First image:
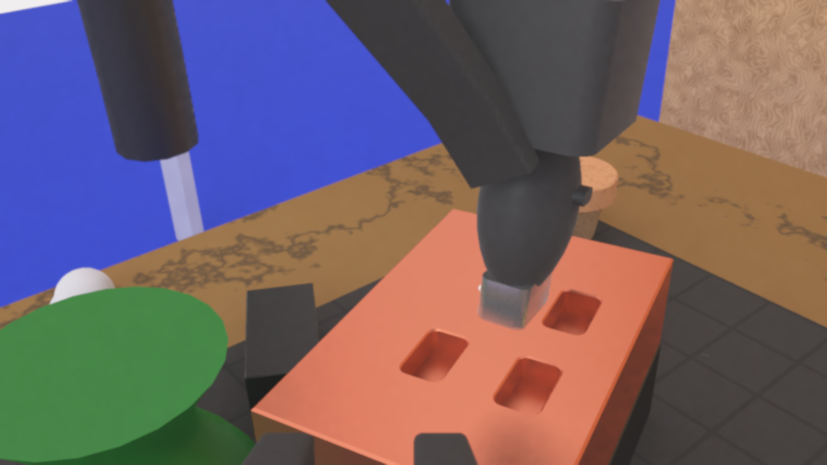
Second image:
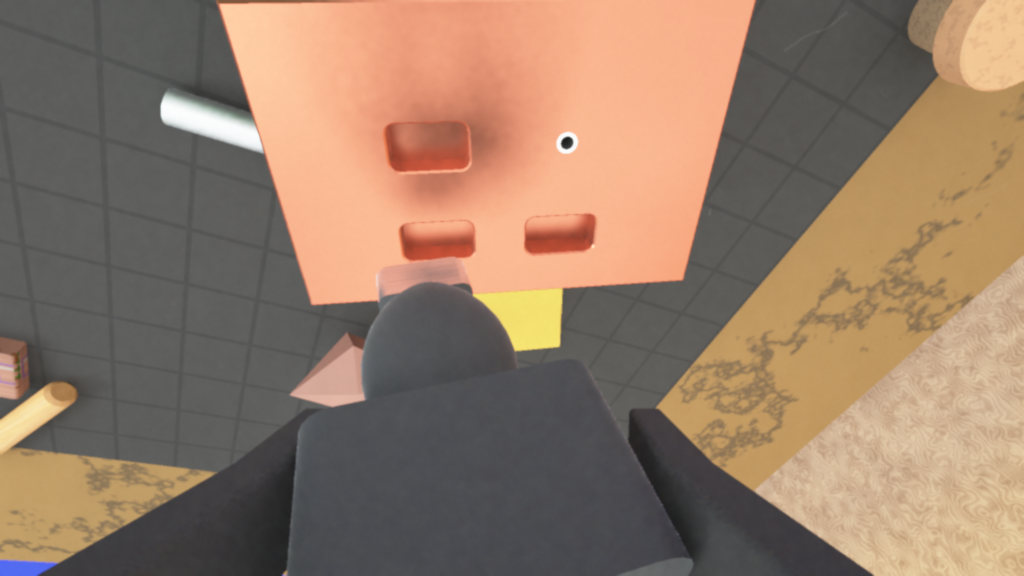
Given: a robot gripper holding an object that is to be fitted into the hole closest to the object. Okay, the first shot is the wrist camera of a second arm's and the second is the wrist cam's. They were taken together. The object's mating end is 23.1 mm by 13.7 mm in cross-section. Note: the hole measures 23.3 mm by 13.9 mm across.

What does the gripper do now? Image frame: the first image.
Tilt the object's back end 5 degrees left and 8 degrees toward the camera, pivoting on its tip. Move the object 5.5 mm right and 1.9 mm away from the camera. Then guide it straight in.
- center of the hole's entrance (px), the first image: (528, 383)
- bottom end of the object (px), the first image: (513, 308)
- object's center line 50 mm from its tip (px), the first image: (539, 134)
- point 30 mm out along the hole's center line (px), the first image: (533, 301)
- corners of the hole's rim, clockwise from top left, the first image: (521, 354), (564, 367), (536, 416), (491, 400)
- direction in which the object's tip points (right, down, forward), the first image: [-0.08, 0.91, 0.40]
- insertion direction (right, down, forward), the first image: [0.03, 0.86, 0.51]
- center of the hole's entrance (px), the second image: (438, 242)
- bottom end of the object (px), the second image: (422, 281)
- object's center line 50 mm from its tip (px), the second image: (455, 434)
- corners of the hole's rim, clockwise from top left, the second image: (398, 224), (473, 221), (475, 258), (404, 262)
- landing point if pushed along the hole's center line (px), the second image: (425, 230)
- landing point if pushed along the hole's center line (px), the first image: (509, 386)
